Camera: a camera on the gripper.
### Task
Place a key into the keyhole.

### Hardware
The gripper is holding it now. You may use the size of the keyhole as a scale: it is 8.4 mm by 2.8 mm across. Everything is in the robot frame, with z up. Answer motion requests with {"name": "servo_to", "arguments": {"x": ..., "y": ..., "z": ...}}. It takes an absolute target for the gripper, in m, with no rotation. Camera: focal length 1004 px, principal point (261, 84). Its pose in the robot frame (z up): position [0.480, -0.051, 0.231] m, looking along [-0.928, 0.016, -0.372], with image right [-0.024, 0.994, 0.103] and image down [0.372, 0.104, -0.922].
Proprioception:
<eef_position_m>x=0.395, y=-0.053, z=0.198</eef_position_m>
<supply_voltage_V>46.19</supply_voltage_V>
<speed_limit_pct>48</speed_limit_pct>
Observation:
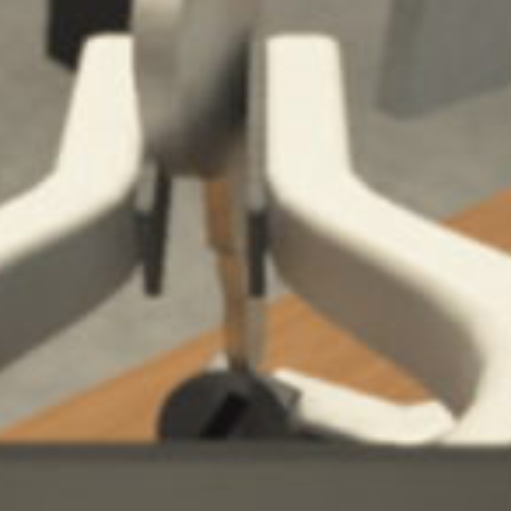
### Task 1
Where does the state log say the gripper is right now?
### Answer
x=0.395, y=-0.053, z=0.198

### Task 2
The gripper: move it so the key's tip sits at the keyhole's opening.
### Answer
{"name": "servo_to", "arguments": {"x": 0.397, "y": -0.055, "z": 0.191}}

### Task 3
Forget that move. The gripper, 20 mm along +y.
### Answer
{"name": "servo_to", "arguments": {"x": 0.395, "y": -0.033, "z": 0.198}}
